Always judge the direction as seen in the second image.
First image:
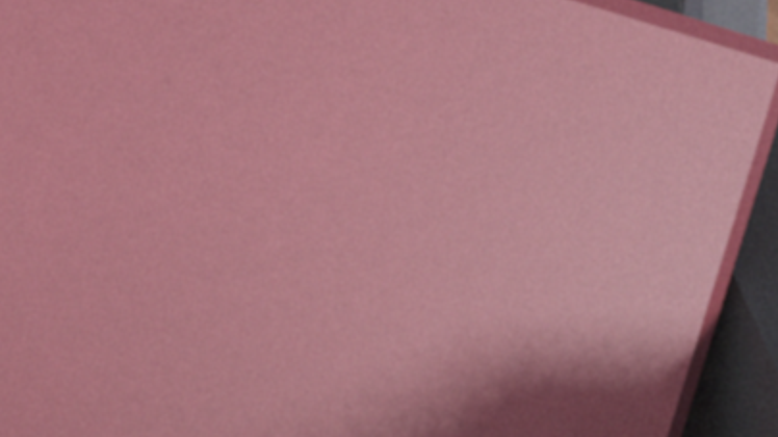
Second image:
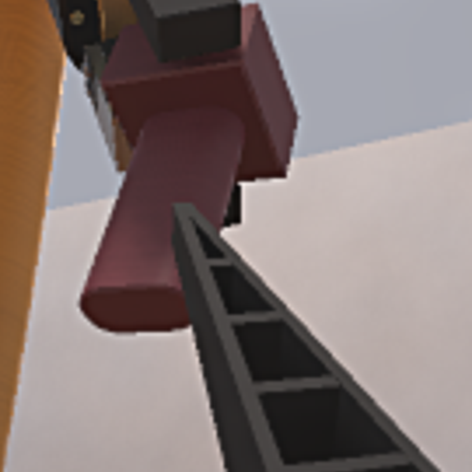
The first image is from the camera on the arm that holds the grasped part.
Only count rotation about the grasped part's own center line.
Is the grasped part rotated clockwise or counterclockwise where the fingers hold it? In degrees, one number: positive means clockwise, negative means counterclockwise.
-17
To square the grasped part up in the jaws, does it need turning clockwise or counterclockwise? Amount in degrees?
Clockwise, 17°
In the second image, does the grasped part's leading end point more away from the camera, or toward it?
Toward
